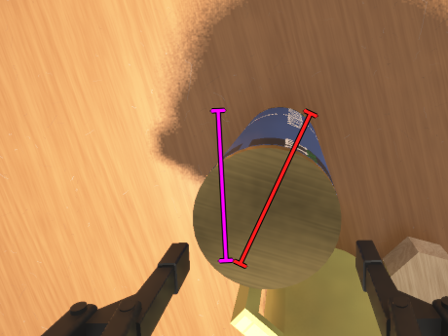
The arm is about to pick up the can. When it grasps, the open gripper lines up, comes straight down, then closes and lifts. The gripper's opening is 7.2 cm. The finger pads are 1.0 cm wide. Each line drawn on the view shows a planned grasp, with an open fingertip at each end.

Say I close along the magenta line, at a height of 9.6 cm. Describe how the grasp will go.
It slips out as the fingers close.
